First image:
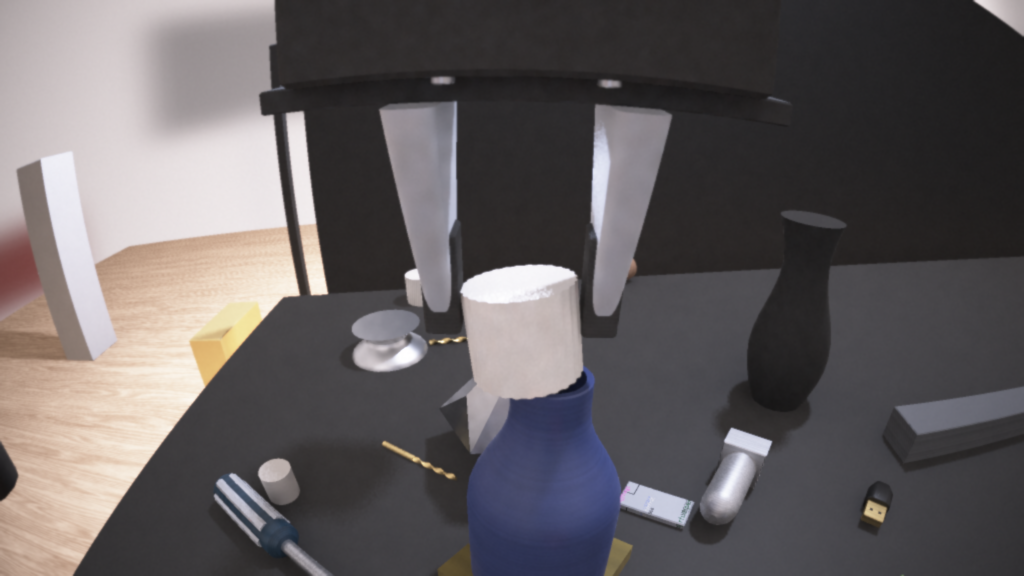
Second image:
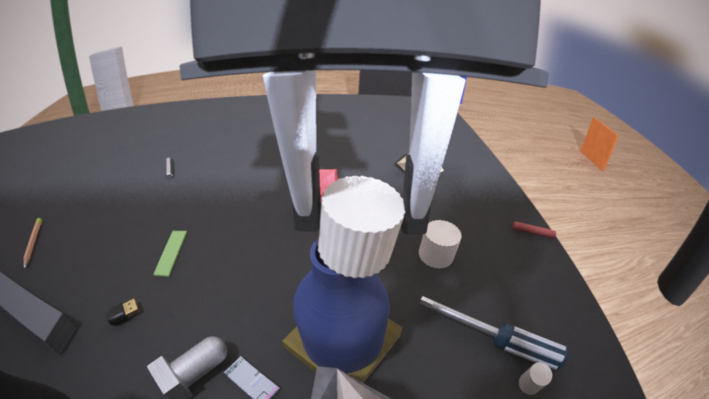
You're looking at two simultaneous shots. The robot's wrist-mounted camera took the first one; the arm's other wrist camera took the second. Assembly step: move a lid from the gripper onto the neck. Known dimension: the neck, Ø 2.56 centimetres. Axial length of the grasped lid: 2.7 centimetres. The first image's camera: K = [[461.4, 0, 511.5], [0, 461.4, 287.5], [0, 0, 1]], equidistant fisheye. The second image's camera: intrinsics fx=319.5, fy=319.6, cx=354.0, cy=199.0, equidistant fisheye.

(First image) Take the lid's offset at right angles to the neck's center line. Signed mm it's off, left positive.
7.3 mm

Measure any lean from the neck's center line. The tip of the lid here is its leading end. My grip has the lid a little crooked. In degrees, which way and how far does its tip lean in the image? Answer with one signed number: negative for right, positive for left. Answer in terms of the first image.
-7°

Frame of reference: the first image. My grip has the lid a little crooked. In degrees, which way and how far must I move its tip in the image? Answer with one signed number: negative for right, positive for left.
7°
